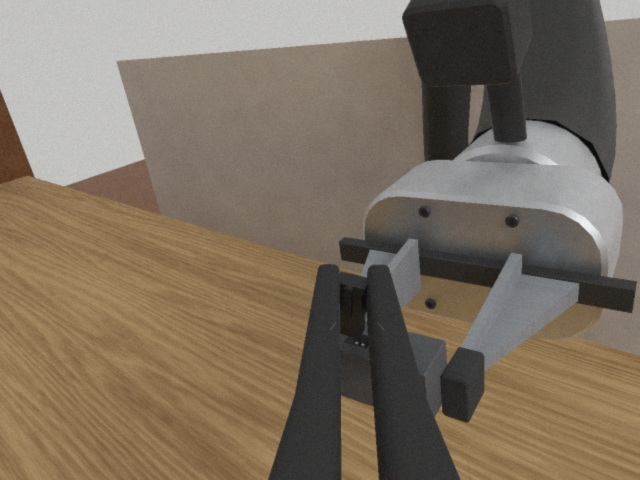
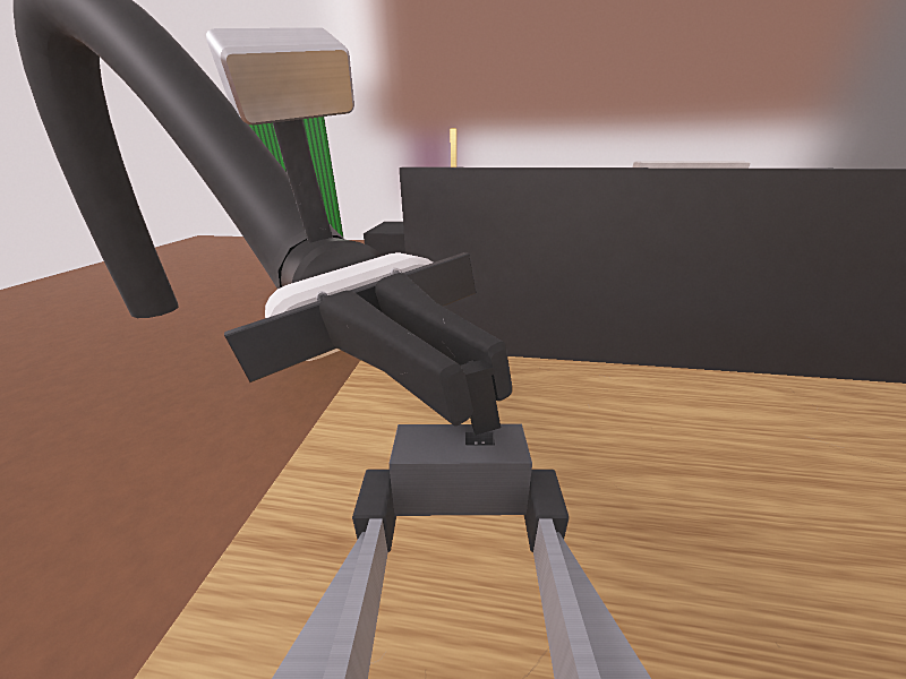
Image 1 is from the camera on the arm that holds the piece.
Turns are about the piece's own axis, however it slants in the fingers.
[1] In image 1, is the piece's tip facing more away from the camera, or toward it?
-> Away
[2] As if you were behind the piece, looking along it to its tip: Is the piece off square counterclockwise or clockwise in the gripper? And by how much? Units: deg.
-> Clockwise, 21 degrees
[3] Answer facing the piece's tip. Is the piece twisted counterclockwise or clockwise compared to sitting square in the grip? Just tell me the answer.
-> Counterclockwise
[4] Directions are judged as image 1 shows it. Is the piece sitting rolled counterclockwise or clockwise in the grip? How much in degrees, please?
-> Clockwise, 21 degrees
